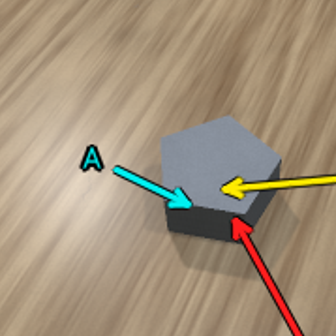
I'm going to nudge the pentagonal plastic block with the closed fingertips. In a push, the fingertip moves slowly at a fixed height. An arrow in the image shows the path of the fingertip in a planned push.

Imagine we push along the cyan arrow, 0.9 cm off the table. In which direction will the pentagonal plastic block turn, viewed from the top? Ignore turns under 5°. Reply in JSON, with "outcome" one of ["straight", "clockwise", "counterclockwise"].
{"outcome": "counterclockwise"}
